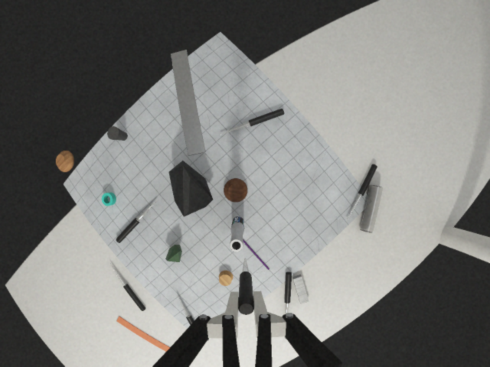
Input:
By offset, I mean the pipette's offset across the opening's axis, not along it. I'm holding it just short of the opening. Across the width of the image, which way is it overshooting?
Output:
To the right.
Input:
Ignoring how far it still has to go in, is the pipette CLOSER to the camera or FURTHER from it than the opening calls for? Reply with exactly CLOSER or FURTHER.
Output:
FURTHER
